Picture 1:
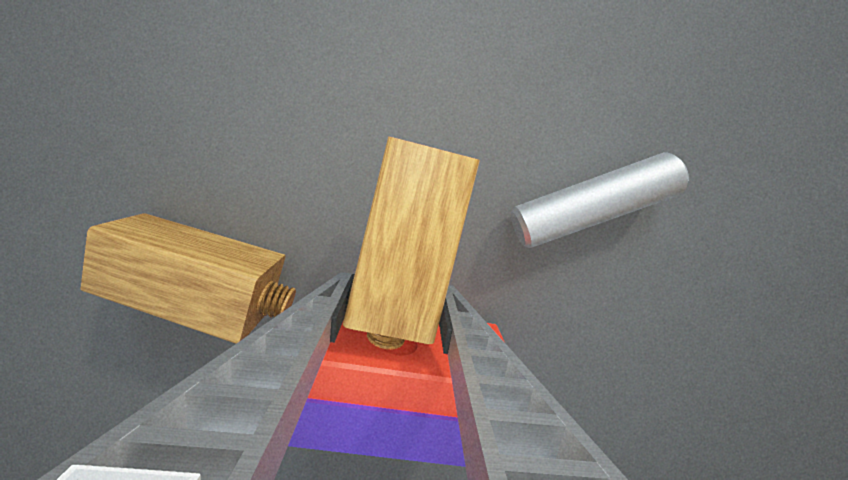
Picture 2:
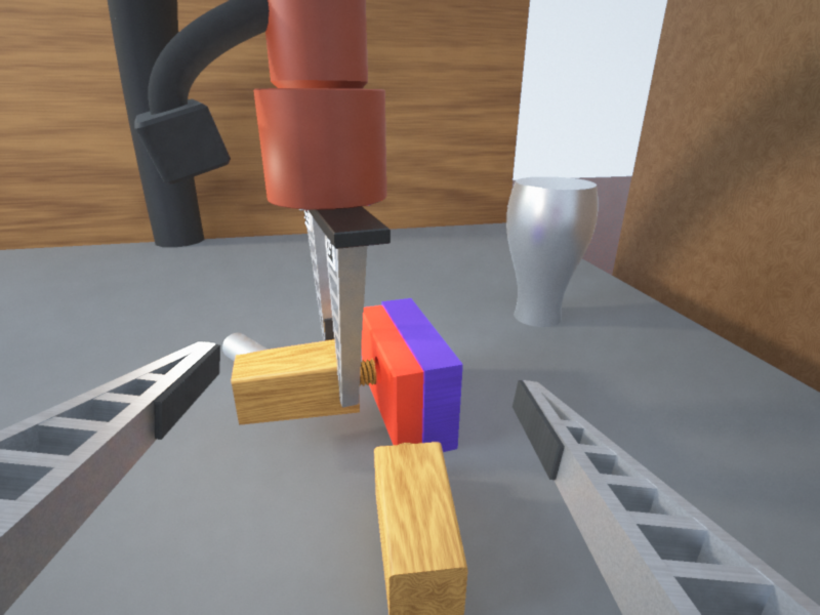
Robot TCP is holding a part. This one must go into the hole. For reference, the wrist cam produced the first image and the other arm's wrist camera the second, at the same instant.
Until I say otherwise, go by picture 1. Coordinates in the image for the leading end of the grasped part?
(385, 338)

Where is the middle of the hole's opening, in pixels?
(397, 342)

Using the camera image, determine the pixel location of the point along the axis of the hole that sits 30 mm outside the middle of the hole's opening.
(410, 276)

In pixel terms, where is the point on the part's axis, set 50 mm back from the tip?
(414, 219)

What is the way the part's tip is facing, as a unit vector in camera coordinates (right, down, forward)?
[-0.24, 0.93, 0.26]

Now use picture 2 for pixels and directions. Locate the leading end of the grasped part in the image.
(374, 371)

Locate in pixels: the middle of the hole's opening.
(377, 369)

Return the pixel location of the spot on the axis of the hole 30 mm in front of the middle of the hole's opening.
(327, 377)

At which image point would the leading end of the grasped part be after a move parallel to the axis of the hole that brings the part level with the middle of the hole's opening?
(379, 370)

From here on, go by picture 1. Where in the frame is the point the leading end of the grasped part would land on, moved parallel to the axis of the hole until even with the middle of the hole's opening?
(384, 345)

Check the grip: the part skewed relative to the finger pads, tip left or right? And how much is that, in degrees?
left, 6°

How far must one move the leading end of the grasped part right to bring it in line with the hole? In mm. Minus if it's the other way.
5.3

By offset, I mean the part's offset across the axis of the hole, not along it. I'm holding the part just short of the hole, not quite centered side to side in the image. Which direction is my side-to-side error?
Leftward.

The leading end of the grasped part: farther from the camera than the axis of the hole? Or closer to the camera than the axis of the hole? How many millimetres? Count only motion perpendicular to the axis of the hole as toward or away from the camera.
closer, 3.1 mm

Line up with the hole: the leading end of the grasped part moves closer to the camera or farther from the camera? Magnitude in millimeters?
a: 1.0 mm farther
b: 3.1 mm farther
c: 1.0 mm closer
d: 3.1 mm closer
b

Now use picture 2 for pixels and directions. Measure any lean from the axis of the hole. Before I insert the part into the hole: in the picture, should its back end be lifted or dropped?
Dropped

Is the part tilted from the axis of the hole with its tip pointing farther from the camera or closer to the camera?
closer

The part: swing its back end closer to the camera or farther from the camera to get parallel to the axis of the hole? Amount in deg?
closer, 3°
